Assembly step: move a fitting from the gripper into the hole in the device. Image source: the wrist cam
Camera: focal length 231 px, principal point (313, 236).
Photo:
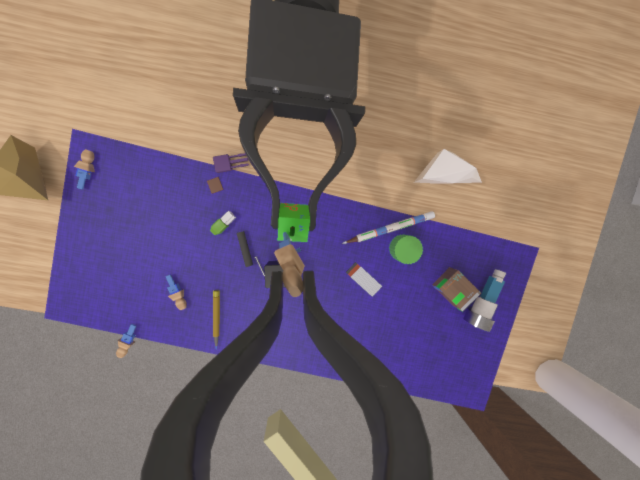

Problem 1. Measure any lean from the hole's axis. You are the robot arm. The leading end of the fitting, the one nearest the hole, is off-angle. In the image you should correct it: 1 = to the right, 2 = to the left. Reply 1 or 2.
1

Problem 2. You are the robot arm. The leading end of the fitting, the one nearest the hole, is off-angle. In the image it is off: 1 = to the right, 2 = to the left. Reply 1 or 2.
2

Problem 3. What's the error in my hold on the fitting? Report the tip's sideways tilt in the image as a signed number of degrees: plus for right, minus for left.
-6°

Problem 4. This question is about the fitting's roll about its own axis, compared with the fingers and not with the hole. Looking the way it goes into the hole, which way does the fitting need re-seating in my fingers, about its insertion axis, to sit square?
Clockwise

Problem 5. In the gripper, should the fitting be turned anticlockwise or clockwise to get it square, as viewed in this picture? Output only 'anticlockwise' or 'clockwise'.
clockwise

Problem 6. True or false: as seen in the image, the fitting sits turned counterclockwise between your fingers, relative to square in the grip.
True

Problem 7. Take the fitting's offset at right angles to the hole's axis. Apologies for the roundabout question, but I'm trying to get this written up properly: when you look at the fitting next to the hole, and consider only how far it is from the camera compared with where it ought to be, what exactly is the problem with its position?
It's too far from the camera

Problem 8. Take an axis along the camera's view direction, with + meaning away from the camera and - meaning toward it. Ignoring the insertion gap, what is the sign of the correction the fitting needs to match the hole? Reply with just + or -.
-

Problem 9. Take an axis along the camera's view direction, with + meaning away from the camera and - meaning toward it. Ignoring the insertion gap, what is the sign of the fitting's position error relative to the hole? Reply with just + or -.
+

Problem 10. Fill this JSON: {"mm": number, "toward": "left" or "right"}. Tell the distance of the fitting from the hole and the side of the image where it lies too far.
{"mm": 3.8, "toward": "left"}

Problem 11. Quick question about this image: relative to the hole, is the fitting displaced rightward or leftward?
It's displaced leftward.

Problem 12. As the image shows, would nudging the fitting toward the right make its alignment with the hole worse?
No

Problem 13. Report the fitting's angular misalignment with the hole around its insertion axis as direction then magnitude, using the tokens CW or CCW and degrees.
CCW 29
